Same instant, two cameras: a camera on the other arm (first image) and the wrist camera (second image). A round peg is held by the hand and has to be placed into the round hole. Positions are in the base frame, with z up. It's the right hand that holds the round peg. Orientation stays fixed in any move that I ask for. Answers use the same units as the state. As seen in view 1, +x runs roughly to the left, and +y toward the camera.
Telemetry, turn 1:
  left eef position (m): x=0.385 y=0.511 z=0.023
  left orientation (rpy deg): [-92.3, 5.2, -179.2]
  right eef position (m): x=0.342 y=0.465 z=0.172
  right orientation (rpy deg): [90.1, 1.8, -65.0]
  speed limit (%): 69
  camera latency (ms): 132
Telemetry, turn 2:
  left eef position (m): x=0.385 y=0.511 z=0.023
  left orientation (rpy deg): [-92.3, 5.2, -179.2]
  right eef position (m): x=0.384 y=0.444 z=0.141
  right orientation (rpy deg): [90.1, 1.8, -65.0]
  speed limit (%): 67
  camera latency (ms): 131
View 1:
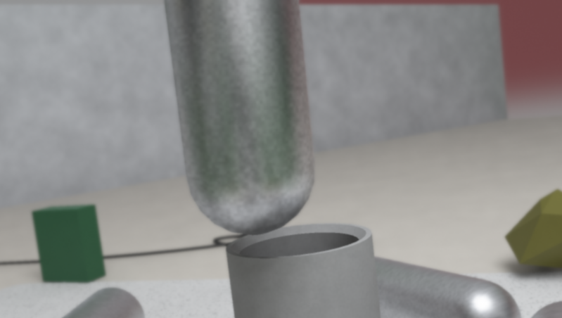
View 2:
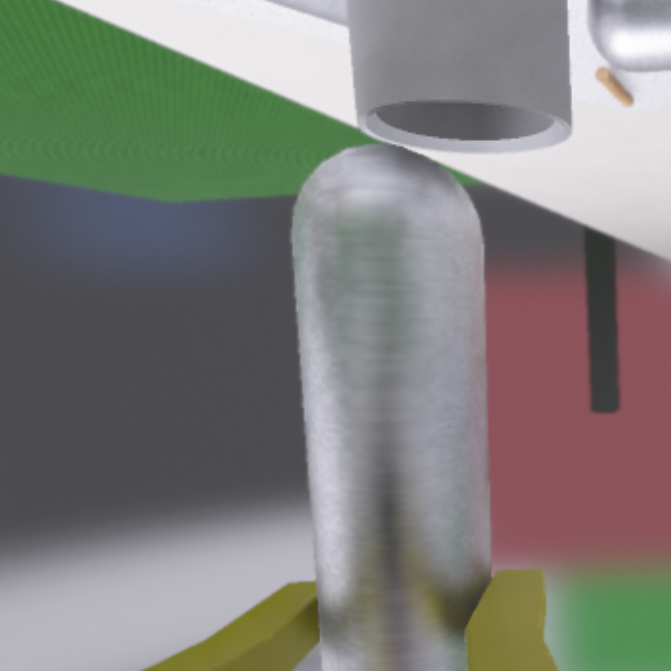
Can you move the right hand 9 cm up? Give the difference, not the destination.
x=0.000 y=0.000 z=0.090
